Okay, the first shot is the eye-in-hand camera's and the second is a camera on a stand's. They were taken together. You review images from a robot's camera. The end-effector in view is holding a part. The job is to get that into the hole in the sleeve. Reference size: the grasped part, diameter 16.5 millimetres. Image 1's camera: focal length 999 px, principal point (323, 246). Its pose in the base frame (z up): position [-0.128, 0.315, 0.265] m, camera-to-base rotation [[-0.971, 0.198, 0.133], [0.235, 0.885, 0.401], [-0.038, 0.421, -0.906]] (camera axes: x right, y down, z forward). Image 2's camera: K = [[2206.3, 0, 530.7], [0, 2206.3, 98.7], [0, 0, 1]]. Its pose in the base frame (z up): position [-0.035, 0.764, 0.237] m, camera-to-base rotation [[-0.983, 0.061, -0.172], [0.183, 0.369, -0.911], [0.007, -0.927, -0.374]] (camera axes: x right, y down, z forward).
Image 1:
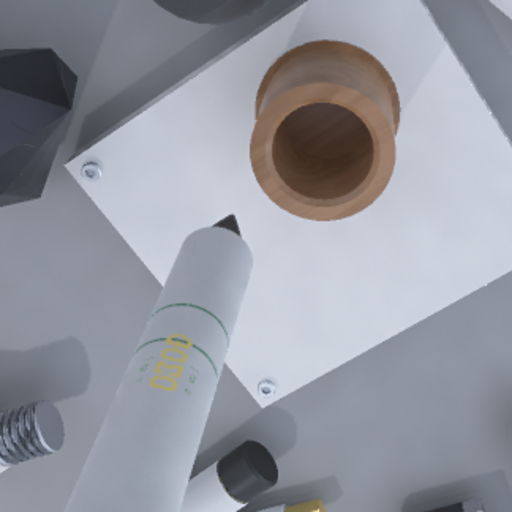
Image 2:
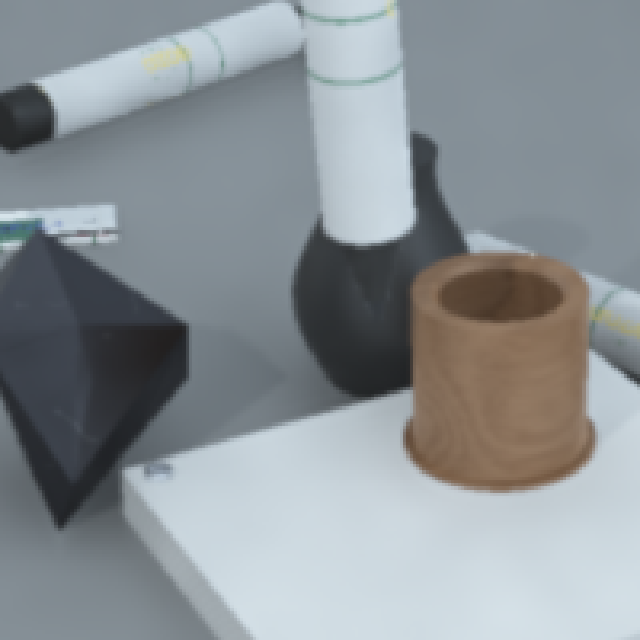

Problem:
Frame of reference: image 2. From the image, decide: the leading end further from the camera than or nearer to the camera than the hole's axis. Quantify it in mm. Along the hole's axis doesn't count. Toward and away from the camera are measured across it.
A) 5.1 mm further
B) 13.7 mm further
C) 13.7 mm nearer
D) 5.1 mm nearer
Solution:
C
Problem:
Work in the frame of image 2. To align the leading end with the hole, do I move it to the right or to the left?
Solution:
right
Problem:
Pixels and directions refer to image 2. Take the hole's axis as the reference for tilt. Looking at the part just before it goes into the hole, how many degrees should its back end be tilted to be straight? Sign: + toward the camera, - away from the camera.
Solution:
-4°
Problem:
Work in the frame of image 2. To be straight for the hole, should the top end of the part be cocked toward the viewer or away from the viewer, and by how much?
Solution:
Away from the viewer, 4°
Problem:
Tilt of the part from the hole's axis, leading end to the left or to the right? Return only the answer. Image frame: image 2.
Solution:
right
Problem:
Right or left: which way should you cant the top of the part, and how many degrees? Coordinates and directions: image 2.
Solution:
Right, 3 degrees
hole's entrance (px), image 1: (322, 154)
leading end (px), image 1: (232, 217)
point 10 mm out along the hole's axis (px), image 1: (320, 169)
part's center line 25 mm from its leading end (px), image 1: (212, 269)
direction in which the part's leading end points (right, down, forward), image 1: [0.09, -0.48, 0.87]
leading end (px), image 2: (377, 318)
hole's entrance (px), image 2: (500, 289)
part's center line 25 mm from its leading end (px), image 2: (367, 200)
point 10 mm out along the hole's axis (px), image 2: (500, 242)
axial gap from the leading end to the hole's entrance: 1.3 mm
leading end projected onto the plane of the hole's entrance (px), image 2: (378, 324)
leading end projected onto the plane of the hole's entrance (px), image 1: (232, 214)
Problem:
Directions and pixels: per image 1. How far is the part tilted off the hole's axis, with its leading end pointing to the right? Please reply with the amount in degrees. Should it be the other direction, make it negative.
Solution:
2
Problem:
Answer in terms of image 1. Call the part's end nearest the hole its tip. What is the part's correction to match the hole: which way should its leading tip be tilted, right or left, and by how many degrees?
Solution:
Left, 2 degrees
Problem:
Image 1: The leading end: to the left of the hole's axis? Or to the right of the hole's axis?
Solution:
left
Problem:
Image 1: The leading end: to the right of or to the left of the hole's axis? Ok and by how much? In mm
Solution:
17.7 mm left
